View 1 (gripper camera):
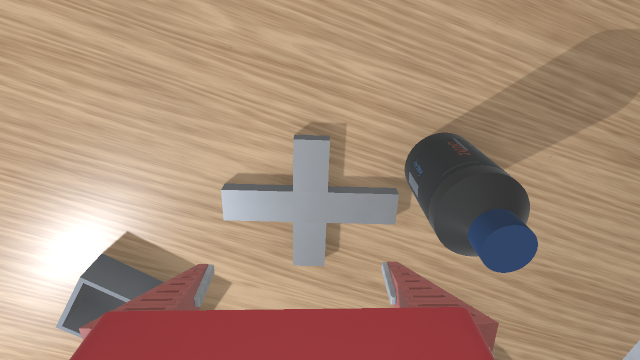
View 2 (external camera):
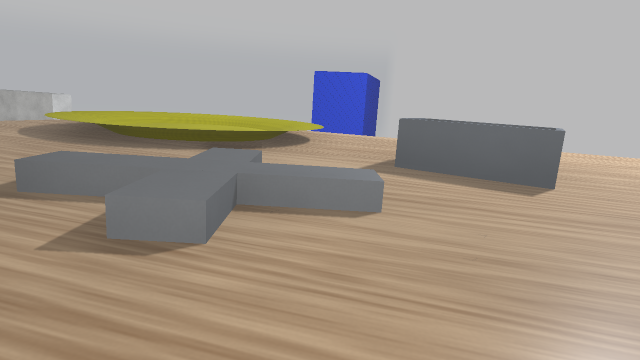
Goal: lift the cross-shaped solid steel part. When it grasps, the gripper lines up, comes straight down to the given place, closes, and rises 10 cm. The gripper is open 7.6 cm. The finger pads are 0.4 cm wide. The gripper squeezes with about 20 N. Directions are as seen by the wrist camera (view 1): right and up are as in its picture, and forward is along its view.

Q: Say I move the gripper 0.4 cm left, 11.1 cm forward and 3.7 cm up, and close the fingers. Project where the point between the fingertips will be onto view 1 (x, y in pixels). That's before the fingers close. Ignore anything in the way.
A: (300, 183)

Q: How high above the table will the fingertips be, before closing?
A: 1.3 cm

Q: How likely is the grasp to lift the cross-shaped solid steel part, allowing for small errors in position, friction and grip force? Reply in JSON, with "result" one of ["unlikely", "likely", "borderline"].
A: {"result": "borderline"}
